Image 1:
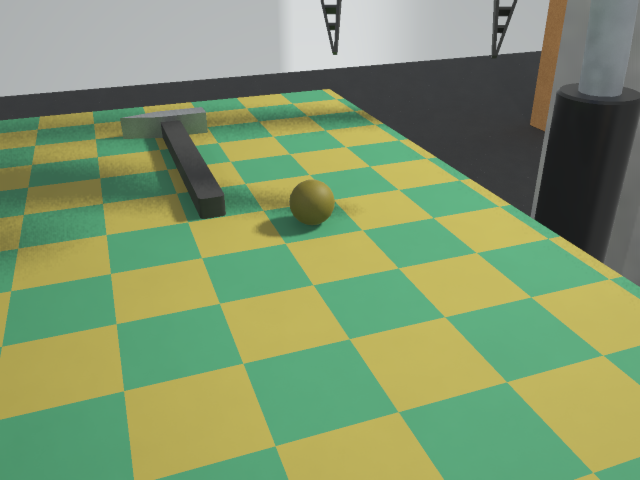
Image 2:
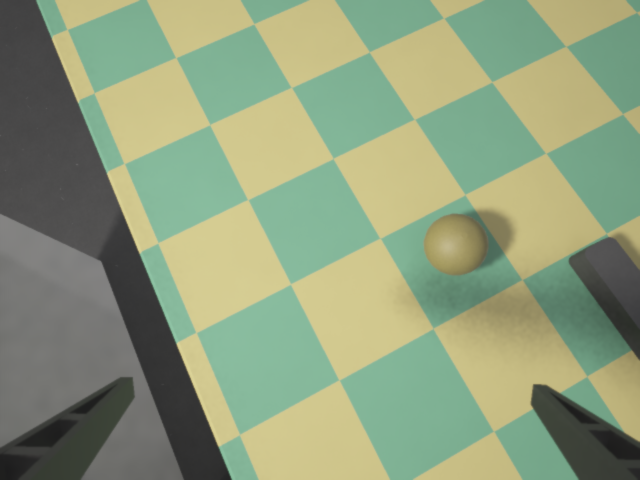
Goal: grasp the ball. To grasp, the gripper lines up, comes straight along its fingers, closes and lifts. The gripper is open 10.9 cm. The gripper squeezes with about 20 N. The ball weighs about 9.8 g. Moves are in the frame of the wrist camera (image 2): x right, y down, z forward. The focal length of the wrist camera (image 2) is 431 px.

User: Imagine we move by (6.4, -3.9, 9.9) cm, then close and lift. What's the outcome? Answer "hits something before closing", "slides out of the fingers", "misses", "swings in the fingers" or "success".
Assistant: success

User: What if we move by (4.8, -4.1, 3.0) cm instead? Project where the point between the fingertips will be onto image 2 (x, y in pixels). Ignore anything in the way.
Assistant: (467, 240)
